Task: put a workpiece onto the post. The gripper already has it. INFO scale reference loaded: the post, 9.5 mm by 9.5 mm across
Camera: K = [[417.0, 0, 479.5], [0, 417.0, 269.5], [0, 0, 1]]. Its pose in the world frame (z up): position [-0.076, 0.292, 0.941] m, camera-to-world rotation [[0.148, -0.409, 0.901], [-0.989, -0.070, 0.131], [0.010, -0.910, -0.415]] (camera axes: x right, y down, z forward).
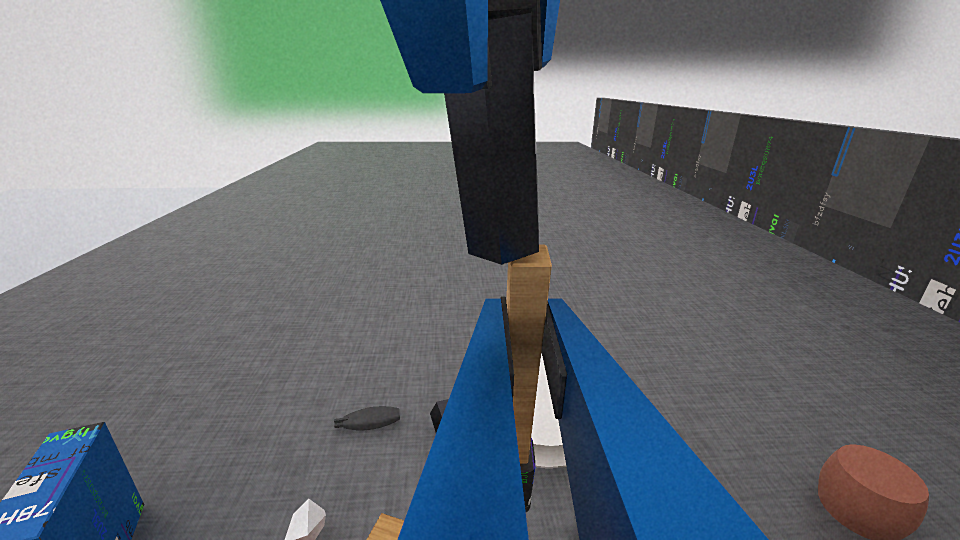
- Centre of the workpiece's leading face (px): [504, 243]
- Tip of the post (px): [529, 253]
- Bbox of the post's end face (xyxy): [511, 244, 549, 263]
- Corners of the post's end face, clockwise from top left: [511, 244], [545, 244], [549, 263], [513, 263]
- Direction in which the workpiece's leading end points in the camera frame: [0.11, 0.81, 0.58]
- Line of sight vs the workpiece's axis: 58.0 deg
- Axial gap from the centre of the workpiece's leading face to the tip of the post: 1 mm
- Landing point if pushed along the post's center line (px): [504, 246]
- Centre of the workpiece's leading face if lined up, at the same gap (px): [530, 249]
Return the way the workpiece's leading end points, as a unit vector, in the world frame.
[0.21, -0.09, -0.97]
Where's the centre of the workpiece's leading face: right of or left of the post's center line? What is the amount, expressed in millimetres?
Left, 6 mm
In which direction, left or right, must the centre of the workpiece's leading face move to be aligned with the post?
Right
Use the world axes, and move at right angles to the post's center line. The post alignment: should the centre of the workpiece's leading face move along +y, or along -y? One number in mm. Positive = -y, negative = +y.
6
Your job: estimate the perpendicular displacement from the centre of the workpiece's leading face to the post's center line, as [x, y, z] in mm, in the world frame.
[-2.2, -6.3, -0.5]
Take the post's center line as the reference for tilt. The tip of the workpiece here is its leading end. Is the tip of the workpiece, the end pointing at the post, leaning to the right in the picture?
Yes
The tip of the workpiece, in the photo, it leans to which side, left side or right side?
right
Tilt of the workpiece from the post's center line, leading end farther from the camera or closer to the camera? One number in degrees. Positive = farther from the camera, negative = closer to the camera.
1.2
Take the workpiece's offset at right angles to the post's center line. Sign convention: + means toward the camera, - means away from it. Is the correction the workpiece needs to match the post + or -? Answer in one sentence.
The correction is +.
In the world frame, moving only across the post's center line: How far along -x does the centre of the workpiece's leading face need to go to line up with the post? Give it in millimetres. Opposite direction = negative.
2
